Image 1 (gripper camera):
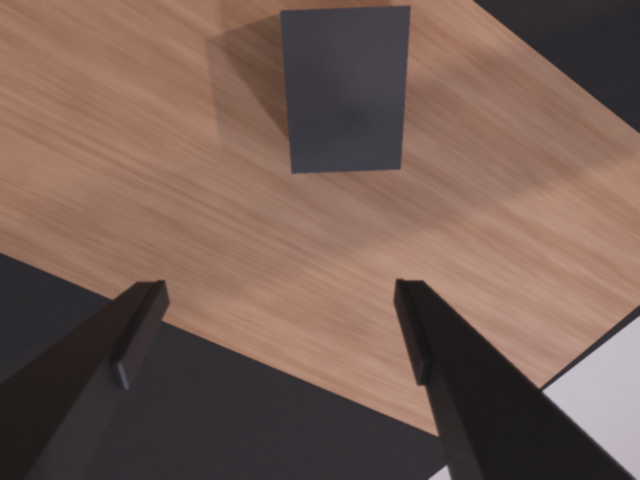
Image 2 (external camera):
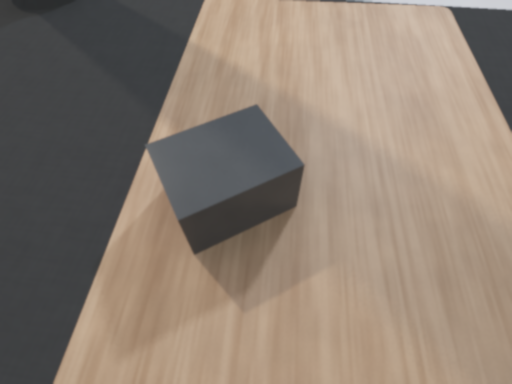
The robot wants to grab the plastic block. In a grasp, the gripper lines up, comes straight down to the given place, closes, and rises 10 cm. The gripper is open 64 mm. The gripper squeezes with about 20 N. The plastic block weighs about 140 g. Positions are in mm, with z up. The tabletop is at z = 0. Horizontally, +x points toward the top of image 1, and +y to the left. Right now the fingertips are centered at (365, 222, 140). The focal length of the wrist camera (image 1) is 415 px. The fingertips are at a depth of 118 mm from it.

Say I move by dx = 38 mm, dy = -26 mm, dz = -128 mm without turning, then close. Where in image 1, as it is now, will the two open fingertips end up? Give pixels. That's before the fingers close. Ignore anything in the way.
(281, 83) and (406, 83)

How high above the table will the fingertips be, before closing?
11 mm

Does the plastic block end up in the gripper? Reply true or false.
true

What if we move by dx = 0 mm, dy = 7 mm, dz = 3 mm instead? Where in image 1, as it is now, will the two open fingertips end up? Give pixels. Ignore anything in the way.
(138, 298) and (370, 296)

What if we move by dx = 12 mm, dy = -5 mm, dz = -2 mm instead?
(182, 250) and (415, 249)

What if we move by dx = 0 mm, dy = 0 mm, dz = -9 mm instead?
(177, 273) and (388, 272)

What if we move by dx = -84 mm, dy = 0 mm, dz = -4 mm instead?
(209, 464) and (373, 461)

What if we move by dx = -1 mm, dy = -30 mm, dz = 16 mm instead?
(271, 332) and (524, 330)

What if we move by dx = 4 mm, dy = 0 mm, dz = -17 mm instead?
(182, 249) and (385, 248)

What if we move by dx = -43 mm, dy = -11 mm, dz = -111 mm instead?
(259, 239) and (372, 239)

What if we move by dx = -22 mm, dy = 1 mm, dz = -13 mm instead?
(187, 321) and (377, 320)
